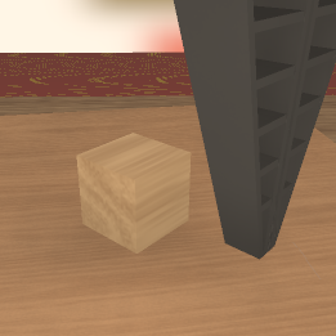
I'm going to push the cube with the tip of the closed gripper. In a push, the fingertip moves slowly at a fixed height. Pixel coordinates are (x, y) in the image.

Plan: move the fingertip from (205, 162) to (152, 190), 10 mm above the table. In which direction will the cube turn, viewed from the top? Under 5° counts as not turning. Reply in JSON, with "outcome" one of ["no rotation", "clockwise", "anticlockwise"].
{"outcome": "no rotation"}
